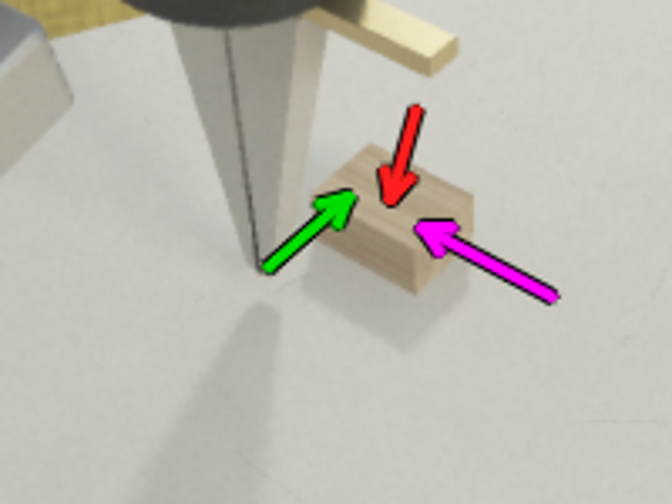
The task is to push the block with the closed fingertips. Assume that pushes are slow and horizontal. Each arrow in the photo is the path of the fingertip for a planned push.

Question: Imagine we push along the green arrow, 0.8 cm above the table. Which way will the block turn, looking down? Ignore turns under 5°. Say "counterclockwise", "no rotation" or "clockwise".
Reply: clockwise
